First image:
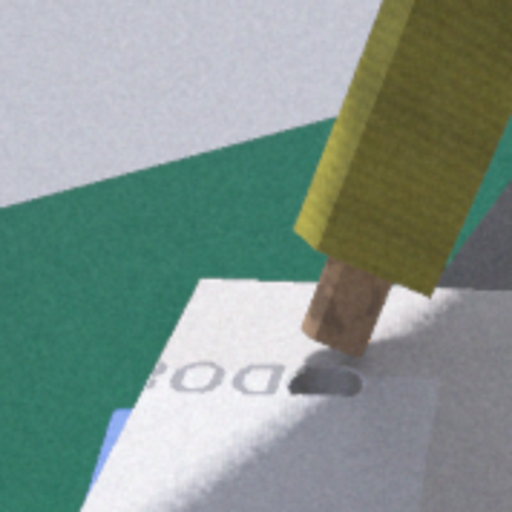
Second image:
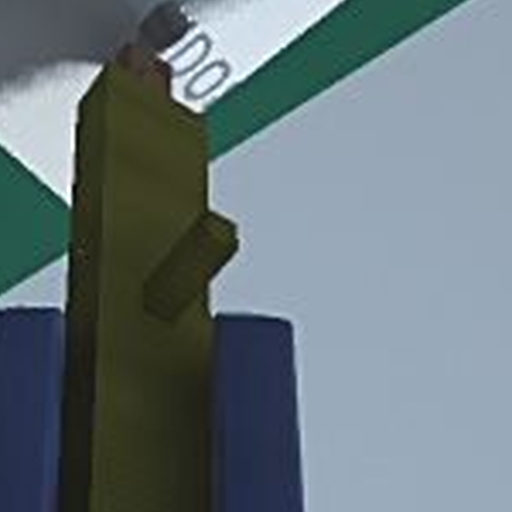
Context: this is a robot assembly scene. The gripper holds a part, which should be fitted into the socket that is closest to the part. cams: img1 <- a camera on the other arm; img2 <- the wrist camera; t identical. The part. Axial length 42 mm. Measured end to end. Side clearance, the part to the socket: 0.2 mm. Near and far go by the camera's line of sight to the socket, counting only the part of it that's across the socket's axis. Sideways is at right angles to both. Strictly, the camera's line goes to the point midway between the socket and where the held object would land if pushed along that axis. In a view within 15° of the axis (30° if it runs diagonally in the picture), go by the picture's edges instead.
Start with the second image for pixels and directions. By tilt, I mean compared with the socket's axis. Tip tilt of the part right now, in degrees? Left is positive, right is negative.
-19°
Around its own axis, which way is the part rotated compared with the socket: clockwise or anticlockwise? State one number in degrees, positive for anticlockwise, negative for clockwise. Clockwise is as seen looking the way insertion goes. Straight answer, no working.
27
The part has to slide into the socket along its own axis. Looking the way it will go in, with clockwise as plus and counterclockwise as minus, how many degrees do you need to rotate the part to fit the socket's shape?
+27°
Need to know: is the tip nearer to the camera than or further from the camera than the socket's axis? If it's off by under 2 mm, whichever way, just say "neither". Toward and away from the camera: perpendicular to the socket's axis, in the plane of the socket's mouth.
neither
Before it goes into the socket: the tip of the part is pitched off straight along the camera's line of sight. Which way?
Away from the lens
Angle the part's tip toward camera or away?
toward
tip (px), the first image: (331, 343)
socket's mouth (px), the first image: (325, 382)
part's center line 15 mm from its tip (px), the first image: (443, 69)
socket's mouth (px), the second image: (167, 27)
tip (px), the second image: (143, 65)
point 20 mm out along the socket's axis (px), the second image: (328, 277)
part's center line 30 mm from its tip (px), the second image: (136, 427)
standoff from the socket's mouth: 0.0010 m
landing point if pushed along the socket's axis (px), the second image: (135, 52)
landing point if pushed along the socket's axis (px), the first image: (333, 360)
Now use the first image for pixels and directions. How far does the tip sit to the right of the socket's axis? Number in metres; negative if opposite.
0.0005
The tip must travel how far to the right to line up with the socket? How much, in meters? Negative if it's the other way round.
-0.0005
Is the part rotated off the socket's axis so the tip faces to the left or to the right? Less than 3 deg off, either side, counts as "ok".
left
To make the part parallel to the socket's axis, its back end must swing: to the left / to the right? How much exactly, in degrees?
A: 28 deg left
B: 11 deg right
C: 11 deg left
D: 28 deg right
A
